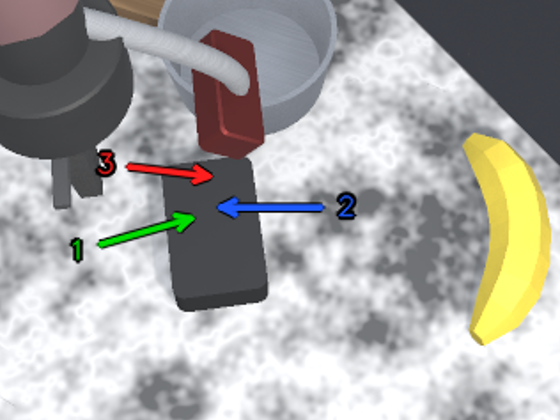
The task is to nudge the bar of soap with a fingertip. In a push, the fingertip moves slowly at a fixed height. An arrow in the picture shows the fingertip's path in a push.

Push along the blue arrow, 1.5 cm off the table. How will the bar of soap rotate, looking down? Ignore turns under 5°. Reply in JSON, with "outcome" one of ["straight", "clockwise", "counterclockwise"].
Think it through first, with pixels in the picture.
The push goes from (321, 207) to (221, 207).
In the picture, it goes mostly left.
The center of mass is at (214, 232).
The push's line passes above the center of mass.
Pushing left, above the center of mass, turns it counterclockwise.
Answer: {"outcome": "counterclockwise"}
